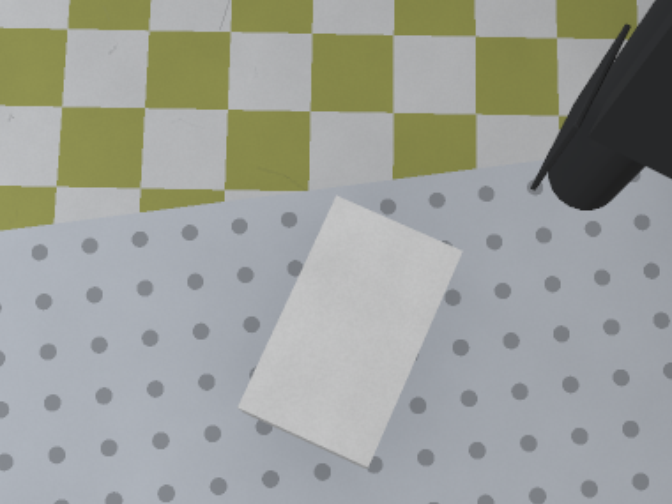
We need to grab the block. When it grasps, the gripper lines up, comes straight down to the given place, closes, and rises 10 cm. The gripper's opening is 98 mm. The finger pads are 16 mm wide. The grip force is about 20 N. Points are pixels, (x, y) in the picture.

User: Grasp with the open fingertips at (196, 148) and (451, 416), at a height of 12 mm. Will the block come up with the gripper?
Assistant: Yes
